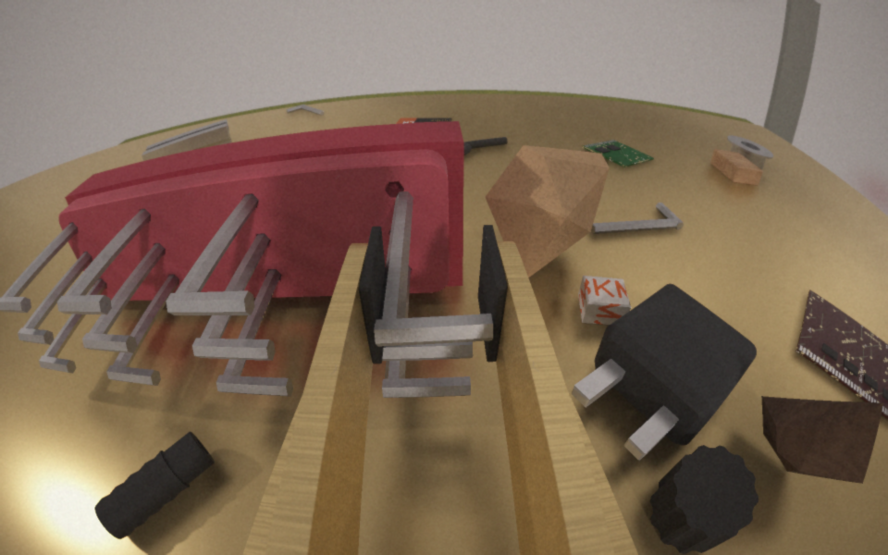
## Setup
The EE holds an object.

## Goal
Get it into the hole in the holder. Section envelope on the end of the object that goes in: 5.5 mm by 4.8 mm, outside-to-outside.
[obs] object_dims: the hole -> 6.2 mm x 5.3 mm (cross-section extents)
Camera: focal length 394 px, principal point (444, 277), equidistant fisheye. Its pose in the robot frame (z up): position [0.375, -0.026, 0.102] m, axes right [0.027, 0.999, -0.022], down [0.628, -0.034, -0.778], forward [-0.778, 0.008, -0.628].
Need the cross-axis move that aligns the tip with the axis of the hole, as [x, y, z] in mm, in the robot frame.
[0.0, -2.9, 2.7]
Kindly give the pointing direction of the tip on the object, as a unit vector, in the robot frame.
[-1.00, 0.00, 0.00]
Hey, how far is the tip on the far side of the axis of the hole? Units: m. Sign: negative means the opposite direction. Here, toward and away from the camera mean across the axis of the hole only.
0.002
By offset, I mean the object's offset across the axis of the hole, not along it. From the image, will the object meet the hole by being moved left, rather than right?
Yes
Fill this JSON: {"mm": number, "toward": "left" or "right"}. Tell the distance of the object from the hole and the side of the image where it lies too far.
{"mm": 3, "toward": "right"}
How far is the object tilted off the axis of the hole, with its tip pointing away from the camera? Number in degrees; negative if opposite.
0
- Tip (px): (404, 197)
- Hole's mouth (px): (394, 190)
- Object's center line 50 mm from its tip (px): (392, 309)
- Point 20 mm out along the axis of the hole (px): (388, 223)
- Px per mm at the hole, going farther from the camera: 2.9
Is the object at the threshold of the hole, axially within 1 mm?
Yes
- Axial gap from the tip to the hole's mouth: 0.000 m
